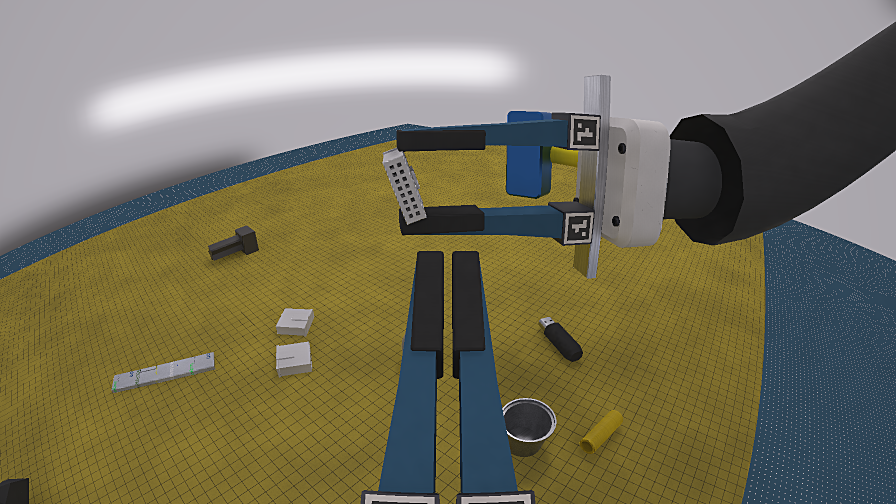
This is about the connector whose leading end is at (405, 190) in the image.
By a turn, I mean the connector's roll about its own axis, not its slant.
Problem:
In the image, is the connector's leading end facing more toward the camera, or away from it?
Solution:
Toward

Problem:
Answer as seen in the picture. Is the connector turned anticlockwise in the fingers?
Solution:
Yes

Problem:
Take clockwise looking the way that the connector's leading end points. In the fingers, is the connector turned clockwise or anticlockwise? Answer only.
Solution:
Clockwise
